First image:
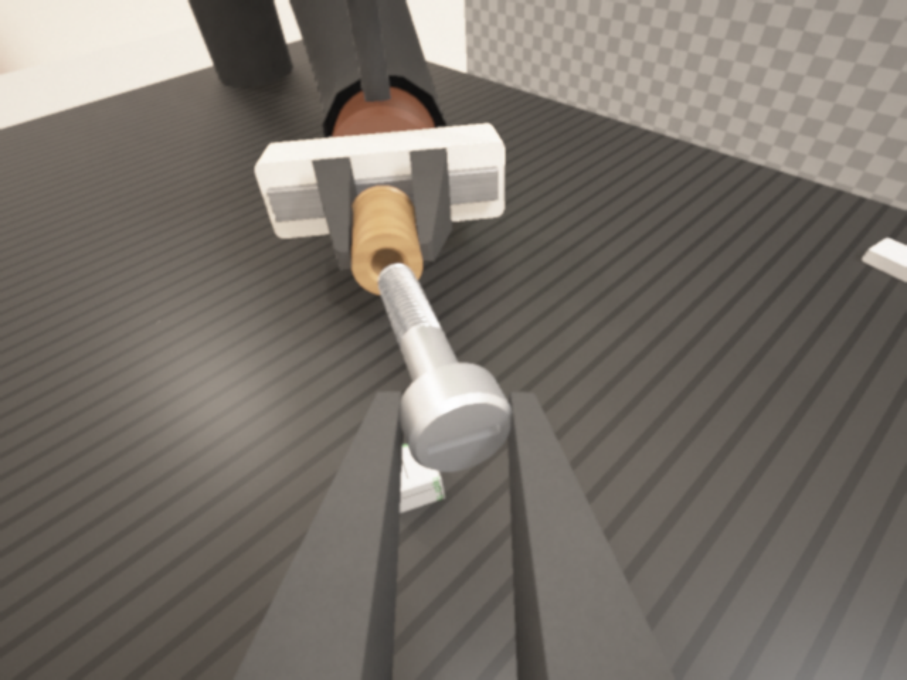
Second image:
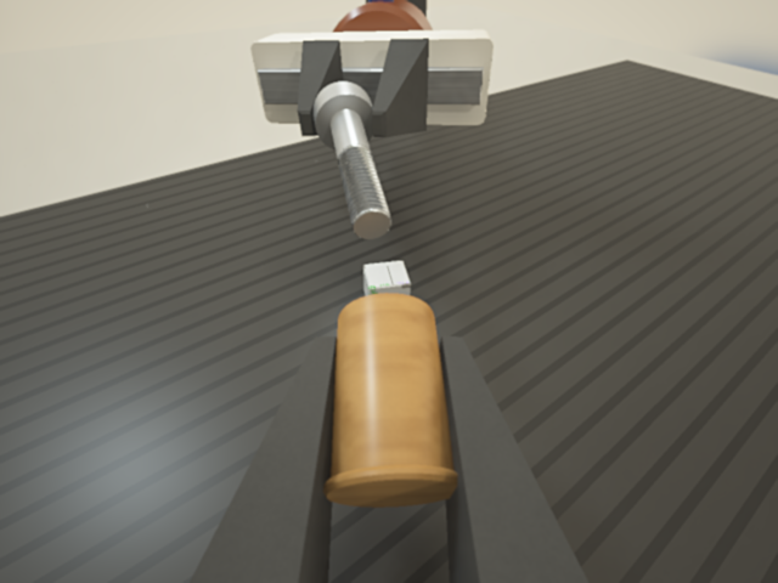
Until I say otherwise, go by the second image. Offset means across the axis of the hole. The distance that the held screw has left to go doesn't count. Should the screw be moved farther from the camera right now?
Yes

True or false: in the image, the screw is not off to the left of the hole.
False

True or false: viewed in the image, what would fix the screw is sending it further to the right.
True

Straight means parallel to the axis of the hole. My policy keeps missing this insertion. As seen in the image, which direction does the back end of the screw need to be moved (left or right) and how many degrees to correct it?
Right, 9 degrees
